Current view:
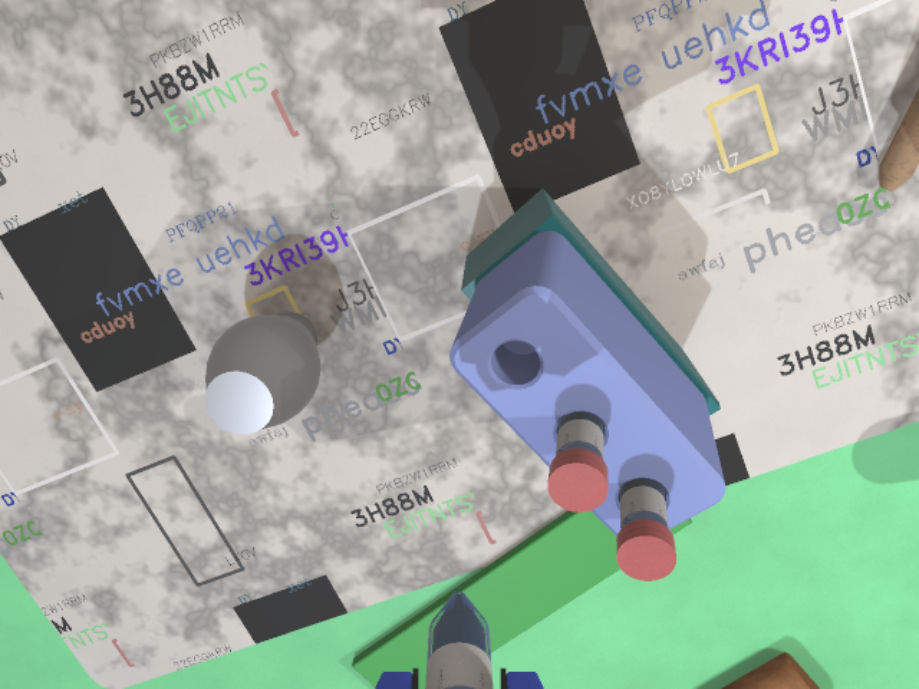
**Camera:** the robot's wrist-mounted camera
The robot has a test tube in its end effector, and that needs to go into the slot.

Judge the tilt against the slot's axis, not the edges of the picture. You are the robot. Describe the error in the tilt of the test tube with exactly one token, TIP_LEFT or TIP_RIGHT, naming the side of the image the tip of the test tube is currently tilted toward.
TIP_LEFT
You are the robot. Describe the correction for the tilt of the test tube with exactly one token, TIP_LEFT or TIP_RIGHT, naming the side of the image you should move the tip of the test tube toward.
TIP_RIGHT
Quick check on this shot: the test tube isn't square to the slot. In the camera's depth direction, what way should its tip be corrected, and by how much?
Toward the camera, 9.1°
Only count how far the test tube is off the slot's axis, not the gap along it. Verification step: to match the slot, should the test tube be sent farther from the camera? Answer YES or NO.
NO
